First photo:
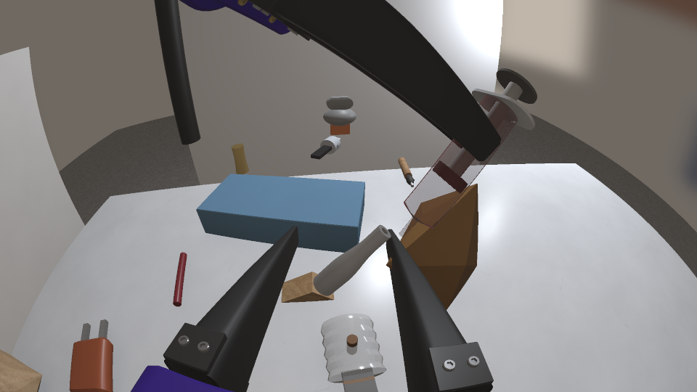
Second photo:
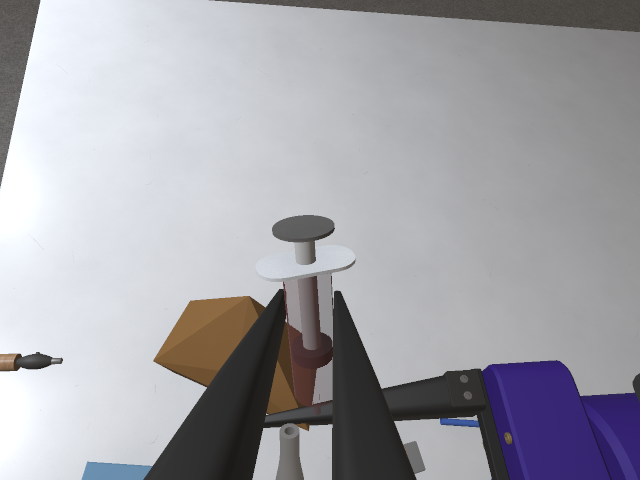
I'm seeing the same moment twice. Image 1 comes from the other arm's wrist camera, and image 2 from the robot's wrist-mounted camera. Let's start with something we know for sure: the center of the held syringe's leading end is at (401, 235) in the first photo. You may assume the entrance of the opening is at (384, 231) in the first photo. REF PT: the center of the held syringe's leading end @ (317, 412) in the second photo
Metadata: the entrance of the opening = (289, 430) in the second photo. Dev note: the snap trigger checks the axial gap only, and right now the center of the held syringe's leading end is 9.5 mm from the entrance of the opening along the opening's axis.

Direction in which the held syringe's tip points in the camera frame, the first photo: [-0.57, 0.76, 0.31]
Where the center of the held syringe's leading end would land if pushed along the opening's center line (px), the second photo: (317, 428)
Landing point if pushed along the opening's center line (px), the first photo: (388, 246)
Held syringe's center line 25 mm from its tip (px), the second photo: (314, 373)
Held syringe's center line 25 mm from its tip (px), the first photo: (432, 198)
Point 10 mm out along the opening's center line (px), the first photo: (397, 219)
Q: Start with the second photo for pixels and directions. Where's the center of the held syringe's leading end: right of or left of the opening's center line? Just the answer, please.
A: Right
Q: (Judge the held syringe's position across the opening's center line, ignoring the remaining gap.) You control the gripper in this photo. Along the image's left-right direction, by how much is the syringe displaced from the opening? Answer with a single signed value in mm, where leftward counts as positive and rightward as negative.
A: -13.6 mm
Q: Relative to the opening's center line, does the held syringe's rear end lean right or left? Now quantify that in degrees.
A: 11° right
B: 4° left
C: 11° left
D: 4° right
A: B
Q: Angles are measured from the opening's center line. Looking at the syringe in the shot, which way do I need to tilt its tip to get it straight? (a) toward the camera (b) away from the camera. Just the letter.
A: a
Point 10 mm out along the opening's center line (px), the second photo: (289, 414)
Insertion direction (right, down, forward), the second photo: [-0.02, 0.95, 0.32]
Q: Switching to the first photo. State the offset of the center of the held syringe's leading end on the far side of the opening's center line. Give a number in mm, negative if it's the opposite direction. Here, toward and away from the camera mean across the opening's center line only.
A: -11.4
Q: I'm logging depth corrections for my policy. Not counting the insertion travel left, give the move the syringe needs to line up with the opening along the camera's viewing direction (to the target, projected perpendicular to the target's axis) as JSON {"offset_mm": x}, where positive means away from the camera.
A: {"offset_mm": 11.4}
